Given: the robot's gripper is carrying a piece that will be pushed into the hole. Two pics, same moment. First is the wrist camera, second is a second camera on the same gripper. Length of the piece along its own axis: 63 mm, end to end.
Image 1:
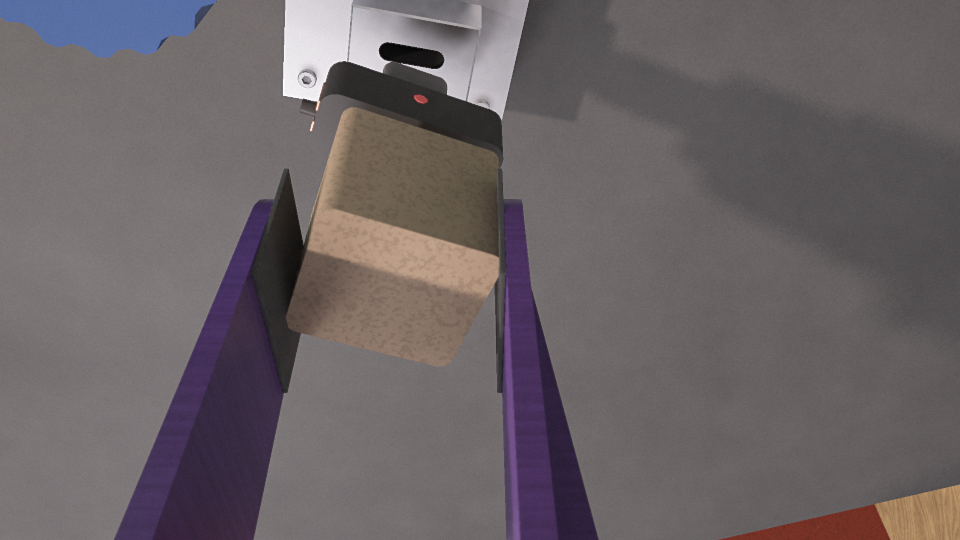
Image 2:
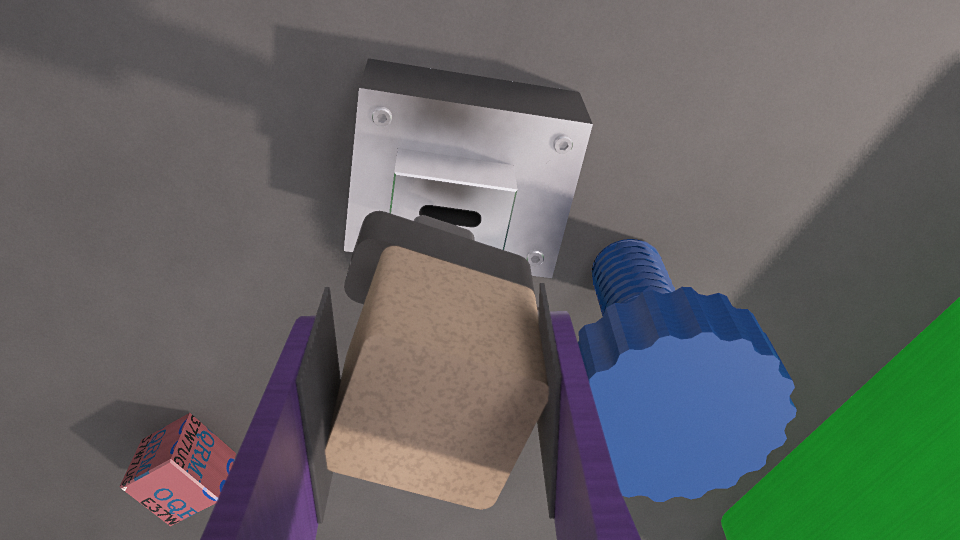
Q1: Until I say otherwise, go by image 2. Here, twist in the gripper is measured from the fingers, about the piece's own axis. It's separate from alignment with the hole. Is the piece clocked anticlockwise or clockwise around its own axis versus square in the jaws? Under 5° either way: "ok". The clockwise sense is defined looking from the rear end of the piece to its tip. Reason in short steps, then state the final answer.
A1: Across its tip, its midline runs from [415, 220] to [471, 238]
Square in the fingers, that would run from [413, 230] to [473, 229]
So it's rolled about 21° clockwise
Answer: Clockwise
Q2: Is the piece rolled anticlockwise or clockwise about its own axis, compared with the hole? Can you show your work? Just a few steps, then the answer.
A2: Across its tip, its midline runs from [415, 220] to [471, 238]
Matched to the hole, that would run from [413, 225] to [473, 234]
So it's rolled about 11° clockwise
Answer: Clockwise
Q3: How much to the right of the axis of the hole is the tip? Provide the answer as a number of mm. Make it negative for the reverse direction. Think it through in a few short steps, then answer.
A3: Tip at [443, 229], hole at [450, 216]
Gap along the axis ≈ 7.8 mm
Pushed straight in, it lands at [444, 211]
Its miss has a component of 6.5 px to the left
Scale that way ≈ 4.64 px/mm
Offset = 6.5 / 4.64 = 1.4 mm
Answer: -1.4
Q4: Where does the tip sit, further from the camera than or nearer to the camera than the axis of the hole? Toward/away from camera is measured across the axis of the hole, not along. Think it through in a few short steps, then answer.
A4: Image 2: tip at [443, 229], hole at [450, 216]
Image 1: tip at [415, 77], hole at [411, 55]
Let g be the gap along the axis, d the offset away from image 2's camera, and s the offset to the right in image 2
s ≈ -1.4 mm
In image 2 it looks 2.8 mm out along the axis: 0.47 g + 0.88 d + 0.01 s = 2.8
In image 1 it looks 3.9 mm out along the axis: 0.4 g - 0.9 d + 0.17 s = 3.9
Solving: g = 8.0 mm, d = -1.1 mm
Answer: Nearer
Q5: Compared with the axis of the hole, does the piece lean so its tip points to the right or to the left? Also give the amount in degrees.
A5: Right, 1°
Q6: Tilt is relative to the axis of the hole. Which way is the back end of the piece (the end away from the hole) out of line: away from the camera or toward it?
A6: Toward it
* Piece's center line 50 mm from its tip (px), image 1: [397, 237]
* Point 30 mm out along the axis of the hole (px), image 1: [398, 125]
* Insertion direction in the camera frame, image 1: [0.01, -0.63, 0.78]
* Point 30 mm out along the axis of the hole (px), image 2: [450, 293]
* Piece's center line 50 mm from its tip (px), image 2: [436, 373]
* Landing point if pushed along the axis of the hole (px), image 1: [418, 60]
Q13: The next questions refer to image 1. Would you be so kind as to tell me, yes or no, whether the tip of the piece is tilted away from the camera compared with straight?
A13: No
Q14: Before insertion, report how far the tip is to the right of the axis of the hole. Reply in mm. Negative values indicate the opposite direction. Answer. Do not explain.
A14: +1.6
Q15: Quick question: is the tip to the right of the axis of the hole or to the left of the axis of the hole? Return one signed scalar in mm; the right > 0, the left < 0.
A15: +1.6
